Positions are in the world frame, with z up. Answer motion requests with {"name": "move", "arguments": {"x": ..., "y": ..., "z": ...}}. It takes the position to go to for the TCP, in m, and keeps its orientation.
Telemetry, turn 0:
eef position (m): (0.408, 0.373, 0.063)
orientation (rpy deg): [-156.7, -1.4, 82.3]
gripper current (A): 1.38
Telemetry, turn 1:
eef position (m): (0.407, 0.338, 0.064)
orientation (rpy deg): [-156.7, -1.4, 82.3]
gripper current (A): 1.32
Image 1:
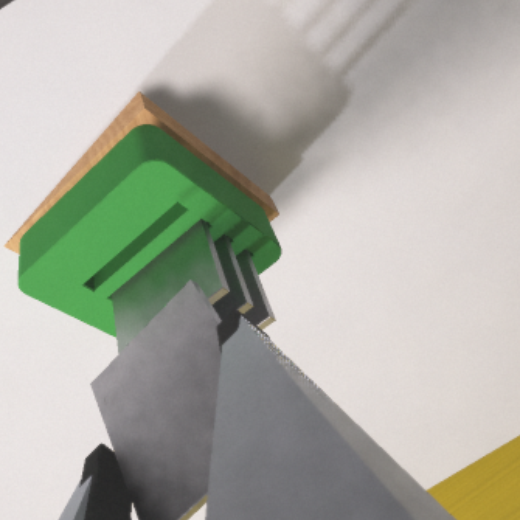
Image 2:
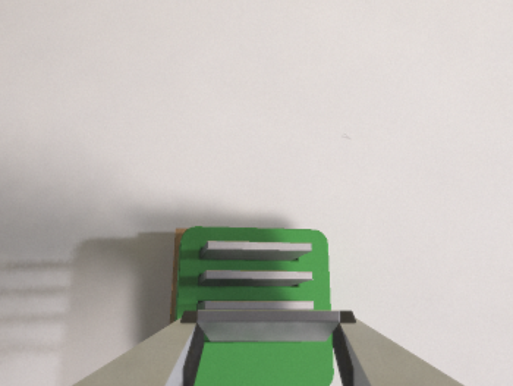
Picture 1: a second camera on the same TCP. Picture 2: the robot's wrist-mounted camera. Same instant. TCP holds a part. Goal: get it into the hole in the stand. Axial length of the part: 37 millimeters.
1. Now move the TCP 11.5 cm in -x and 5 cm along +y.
{"name": "move", "arguments": {"x": 0.292, "y": 0.388, "z": 0.064}}
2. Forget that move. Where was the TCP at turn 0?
(0.408, 0.373, 0.063)
